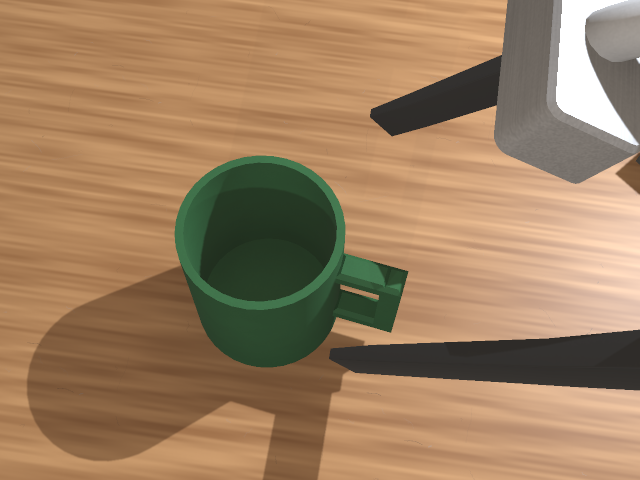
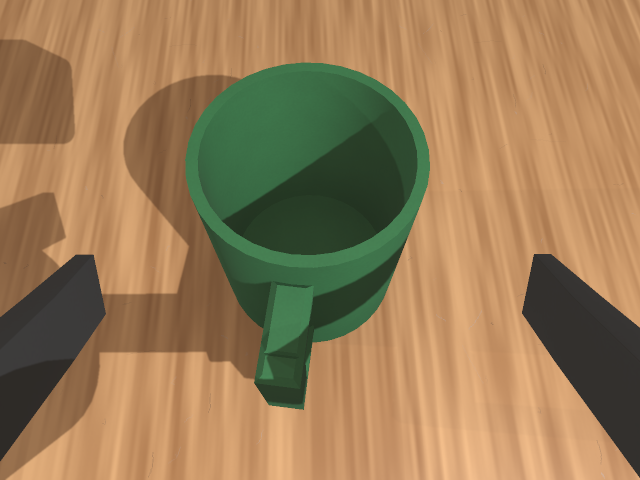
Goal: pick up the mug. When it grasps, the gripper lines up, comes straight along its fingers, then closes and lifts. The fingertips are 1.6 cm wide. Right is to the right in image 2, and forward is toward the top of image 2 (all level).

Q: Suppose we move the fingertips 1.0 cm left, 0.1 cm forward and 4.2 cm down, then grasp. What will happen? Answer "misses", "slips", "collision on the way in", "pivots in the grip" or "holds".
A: holds

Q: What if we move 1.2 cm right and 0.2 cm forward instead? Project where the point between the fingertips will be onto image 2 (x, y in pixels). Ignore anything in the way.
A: (363, 277)

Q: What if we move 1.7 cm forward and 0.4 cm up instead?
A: (315, 213)

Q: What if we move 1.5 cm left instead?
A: (249, 283)

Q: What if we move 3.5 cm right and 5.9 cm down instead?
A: (415, 344)

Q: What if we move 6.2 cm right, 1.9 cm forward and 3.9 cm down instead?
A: (505, 269)

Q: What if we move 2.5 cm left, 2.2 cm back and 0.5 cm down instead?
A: (205, 384)

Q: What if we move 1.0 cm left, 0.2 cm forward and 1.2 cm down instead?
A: (276, 293)
